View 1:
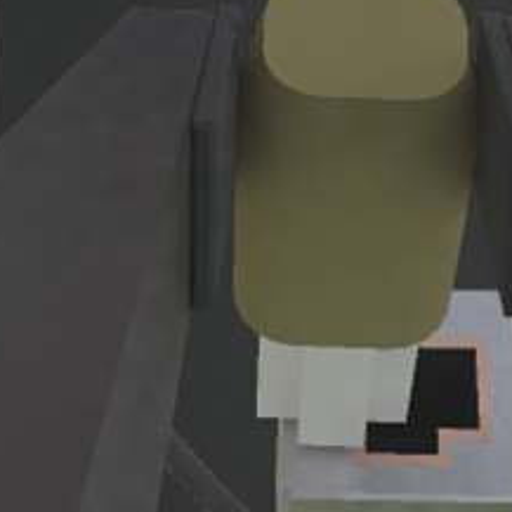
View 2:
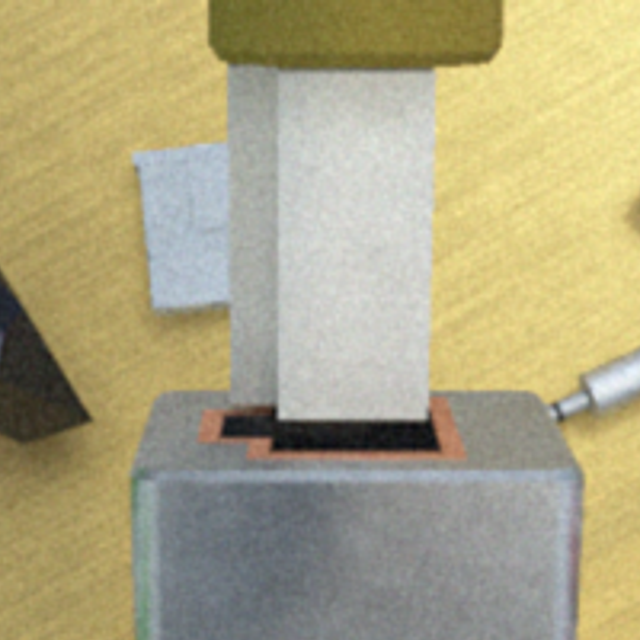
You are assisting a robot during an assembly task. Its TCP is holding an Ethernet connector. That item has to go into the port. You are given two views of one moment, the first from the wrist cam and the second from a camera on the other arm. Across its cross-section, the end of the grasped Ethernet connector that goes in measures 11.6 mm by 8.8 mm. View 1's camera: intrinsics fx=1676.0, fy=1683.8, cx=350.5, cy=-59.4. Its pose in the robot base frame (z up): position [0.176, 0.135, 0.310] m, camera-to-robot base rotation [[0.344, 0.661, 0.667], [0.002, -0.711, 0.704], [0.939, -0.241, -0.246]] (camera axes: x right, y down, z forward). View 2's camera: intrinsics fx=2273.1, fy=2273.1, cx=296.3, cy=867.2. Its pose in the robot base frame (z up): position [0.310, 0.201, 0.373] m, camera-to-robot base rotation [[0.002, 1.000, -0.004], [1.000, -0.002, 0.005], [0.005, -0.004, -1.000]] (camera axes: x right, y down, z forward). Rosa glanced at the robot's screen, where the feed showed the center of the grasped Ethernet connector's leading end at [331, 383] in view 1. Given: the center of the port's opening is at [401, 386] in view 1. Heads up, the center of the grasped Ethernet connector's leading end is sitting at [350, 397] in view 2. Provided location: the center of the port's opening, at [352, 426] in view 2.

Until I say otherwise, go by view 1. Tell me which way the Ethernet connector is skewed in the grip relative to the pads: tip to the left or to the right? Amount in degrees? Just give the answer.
Left, 2 degrees

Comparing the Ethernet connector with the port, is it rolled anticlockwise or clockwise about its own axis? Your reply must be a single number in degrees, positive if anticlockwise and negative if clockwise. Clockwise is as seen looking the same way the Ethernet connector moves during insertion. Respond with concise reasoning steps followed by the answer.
Across its tip, its midline runs from [258, 380] to [404, 385]
Matched to the port, that would run from [258, 380] to [404, 385]
So it's rolled about 0°
Answer: 0

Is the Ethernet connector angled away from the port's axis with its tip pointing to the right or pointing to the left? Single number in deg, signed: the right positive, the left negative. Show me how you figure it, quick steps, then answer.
Tip at [331, 383]
30 mm back along its center line: [354, 149]
If it were straight, that would be at [341, 149]
The difference has a component of 13.0 px to the right
At about 14.98 px/mm, that's 13.0 / 14.98 = 0.9 mm
Its tail end leans asin(0.9 / 30) = 2° that way, so its tip points to the left
Answer: -2

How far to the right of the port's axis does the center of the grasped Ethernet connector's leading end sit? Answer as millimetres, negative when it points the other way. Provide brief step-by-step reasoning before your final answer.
Tip at [331, 383], port at [401, 386]
Gap along the axis ≈ 0.3 mm
Pushed straight in, it lands at [331, 385]
Its miss has a component of 69.8 px to the left
Scale that way ≈ 12.57 px/mm
Offset = 69.8 / 12.57 = 5.6 mm
Answer: -5.6

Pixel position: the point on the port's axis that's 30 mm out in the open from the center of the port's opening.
[424, 154]

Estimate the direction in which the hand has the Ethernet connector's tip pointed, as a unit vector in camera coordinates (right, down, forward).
[-0.06, 0.70, 0.71]

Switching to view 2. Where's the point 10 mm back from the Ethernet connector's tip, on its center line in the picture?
[352, 174]

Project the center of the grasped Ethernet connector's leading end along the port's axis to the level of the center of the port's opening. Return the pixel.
[350, 404]
